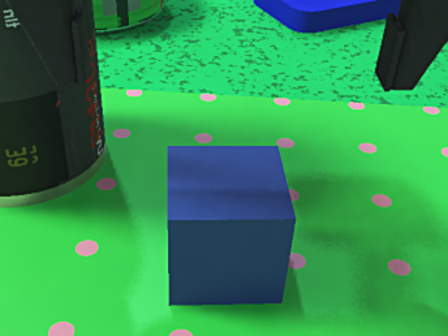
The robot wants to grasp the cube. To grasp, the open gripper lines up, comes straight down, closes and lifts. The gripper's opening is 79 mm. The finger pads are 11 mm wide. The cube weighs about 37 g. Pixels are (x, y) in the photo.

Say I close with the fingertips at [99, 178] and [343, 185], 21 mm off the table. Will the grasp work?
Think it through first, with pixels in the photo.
Way in: clear.
The fingers overlap it by 13 mm from their tips.
Width at the pads: 34 mm
Once gripped, the pads press on it head-on.
Weight: about 37 g
Center of mass: [224, 224], 16 mm horizontally from the middle of where it's gripped
The pads can hold that.
Answer: Yes
